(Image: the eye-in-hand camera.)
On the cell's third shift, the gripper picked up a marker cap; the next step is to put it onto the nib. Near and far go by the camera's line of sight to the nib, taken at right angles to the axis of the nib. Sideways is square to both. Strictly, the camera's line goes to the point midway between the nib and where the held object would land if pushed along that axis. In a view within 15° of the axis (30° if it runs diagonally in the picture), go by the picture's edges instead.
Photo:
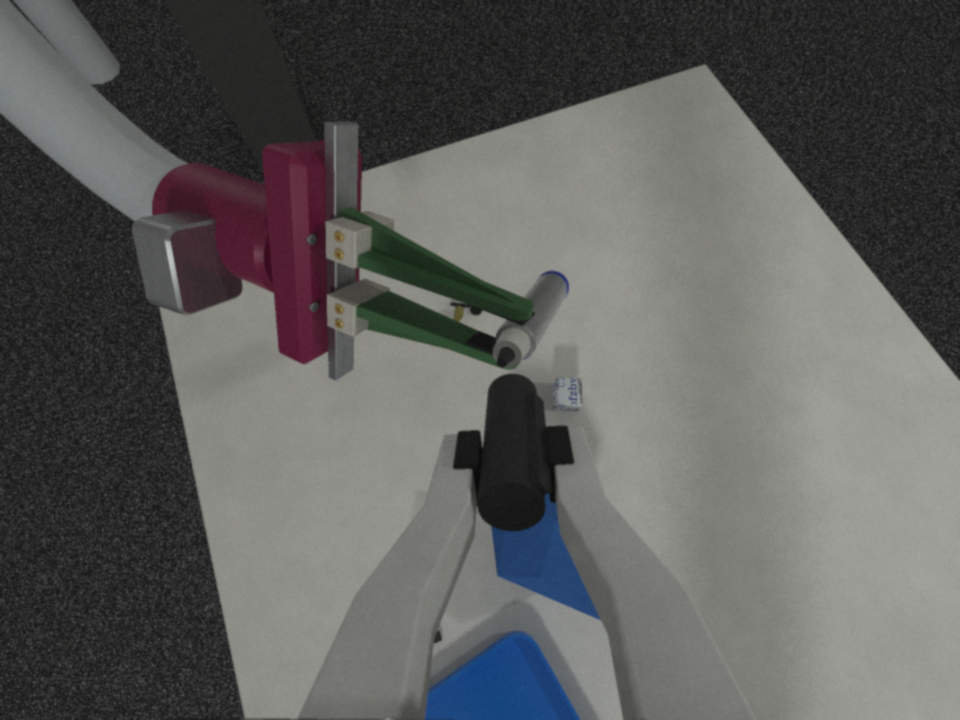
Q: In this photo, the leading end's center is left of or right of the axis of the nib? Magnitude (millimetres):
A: Right, 10 mm
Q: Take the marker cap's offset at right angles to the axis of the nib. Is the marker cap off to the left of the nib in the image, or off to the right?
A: It's off to the right.
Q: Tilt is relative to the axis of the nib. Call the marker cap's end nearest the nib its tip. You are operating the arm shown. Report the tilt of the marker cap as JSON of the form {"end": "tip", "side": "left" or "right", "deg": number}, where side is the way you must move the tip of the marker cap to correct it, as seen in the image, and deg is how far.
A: {"end": "tip", "side": "right", "deg": 15}
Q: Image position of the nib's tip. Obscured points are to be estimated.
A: (501, 362)
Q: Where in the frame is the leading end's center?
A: (512, 394)
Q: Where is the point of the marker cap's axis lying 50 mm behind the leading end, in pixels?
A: (511, 498)
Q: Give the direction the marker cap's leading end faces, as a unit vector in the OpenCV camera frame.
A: [0.06, -0.50, 0.87]
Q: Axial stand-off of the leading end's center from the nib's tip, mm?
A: 14 mm
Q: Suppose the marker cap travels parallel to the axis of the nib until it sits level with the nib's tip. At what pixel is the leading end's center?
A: (522, 375)
